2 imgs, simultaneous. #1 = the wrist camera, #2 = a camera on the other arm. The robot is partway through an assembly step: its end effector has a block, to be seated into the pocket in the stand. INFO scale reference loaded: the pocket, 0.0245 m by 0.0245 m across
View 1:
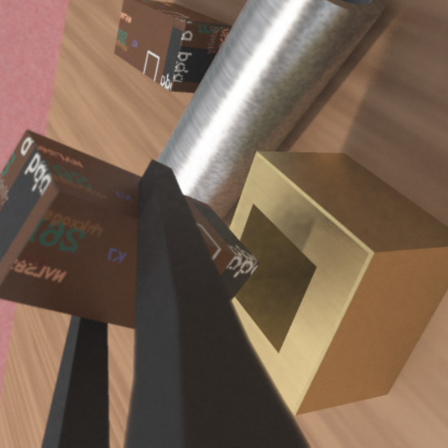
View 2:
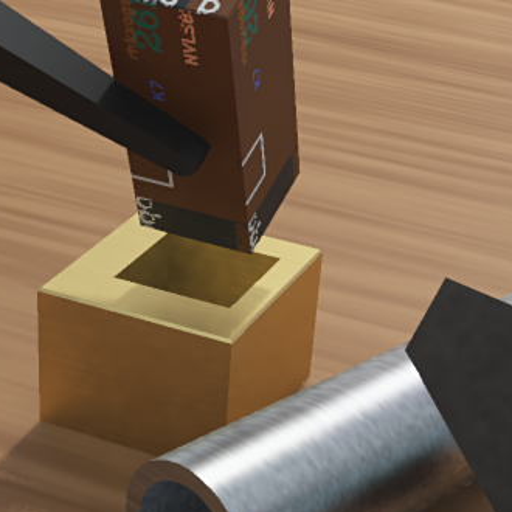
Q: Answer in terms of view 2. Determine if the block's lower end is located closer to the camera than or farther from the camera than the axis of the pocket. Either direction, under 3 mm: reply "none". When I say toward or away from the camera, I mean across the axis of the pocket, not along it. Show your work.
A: View 2: tip at [220, 200], pocket at [198, 267]
View 1: tip at [204, 271], pocket at [265, 275]
Let g be the gap along the axis, d the offset away from view 2's camera, and s the offset to the right in view 2
s ≈ 3.5 mm
In view 2 it looks 12.6 mm out along the axis: 0.9 g + 0.44 d = 12.6
In view 1 it looks -2.3 mm across the axis (down is positive): 0.95 d - 0.32 s = -2.3
Solving: g = 14.6 mm, d = -1.2 mm
Answer: none
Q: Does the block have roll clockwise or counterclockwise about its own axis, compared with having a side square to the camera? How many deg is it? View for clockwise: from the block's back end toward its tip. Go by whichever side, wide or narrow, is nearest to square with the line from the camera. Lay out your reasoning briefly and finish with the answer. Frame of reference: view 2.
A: Across its tip, its midline runs from [166, 186] to [276, 214]
Square to the camera, that would run from [160, 208] to [280, 192]
So it's rolled about 29° clockwise
Answer: Clockwise, 29°
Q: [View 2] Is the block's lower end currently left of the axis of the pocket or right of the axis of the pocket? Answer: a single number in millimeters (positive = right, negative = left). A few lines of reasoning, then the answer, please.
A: Tip at [220, 200], pocket at [198, 267]
Gap along the axis ≈ 14.6 mm
Pushed straight in, it lands at [216, 271]
Its miss has a component of 17.9 px right
Scale that way ≈ 5.16 px/mm
Offset = 17.9 / 5.16 = 3.5 mm
Answer: 3.5
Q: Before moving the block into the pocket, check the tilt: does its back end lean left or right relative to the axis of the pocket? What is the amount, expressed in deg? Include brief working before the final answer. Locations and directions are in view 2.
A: Tip at [220, 200]
30 mm back along its center line: [205, 67]
If it were straight, that would be at [230, 38]
The difference has a component of 23.7 px left
At about 5.77 px/mm, that's 23.7 / 5.77 = 4.1 mm
Its back end leans asin(4.1 / 30) = 8° that way, so its tip points right
Answer: Left, 8°
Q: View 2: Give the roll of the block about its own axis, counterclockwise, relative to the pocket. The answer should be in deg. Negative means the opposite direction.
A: 0
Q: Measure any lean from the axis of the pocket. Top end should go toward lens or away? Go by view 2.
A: away
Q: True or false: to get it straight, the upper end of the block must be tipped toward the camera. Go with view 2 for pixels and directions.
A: False
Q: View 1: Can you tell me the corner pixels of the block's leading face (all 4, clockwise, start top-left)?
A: [209, 204], [260, 263], [200, 344], [158, 277]
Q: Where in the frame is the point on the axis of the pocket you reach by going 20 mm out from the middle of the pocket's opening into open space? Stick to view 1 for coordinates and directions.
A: [192, 282]
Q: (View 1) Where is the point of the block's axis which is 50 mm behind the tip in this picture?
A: [12, 208]
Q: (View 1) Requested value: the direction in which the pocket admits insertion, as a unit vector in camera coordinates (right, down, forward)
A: [0.90, 0.01, 0.43]
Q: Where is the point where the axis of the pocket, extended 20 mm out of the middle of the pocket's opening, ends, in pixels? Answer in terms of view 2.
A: [203, 168]
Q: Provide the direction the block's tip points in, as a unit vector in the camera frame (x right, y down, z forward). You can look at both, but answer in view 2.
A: [0.10, 0.54, 0.84]
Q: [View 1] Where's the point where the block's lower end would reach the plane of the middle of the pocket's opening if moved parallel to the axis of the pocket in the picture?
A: [256, 266]
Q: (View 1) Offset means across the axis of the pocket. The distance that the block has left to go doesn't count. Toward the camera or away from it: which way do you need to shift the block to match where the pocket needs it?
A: Toward
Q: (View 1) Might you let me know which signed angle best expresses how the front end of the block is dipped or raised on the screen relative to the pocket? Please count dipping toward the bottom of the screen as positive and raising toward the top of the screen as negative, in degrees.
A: +16°
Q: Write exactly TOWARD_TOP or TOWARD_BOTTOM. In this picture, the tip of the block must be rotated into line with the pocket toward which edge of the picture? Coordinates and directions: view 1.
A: TOWARD_TOP
